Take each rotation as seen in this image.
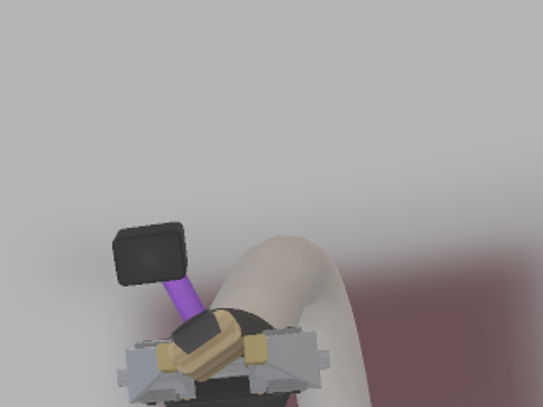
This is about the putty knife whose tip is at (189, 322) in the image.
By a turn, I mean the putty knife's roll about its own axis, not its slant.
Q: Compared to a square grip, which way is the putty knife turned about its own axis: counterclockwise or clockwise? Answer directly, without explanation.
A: Counterclockwise
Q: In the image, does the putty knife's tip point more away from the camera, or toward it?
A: Toward
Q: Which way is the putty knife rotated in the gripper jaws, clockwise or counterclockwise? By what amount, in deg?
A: 30° counterclockwise
